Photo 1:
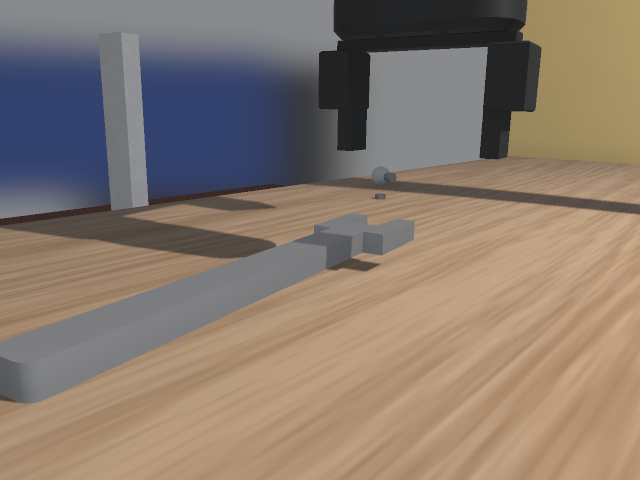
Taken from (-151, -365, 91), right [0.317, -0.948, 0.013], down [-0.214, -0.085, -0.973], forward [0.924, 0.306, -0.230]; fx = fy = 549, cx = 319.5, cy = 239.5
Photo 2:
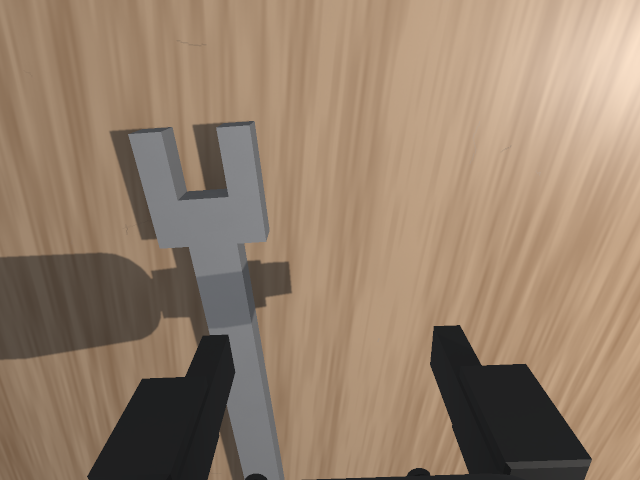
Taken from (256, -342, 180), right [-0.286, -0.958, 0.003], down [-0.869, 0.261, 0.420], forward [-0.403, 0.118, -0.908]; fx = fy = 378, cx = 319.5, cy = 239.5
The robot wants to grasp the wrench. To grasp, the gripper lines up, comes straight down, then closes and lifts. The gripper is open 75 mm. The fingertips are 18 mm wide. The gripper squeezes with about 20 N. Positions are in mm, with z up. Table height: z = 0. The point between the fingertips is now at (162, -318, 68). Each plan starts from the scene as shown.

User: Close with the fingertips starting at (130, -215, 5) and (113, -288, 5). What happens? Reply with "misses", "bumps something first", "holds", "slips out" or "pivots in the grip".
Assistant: holds

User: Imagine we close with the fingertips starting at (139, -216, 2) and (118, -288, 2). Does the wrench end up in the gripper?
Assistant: Yes

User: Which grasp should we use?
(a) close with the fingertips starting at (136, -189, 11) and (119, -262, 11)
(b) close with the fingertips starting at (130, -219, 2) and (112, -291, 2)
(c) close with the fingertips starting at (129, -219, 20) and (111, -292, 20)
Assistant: (b)

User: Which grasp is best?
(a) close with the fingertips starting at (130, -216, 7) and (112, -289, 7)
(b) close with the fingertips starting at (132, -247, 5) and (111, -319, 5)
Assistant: (a)

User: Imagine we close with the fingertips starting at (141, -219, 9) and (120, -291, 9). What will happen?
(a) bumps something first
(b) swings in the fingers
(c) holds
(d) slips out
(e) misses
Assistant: c

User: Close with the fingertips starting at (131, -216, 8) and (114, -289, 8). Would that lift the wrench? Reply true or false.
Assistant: true
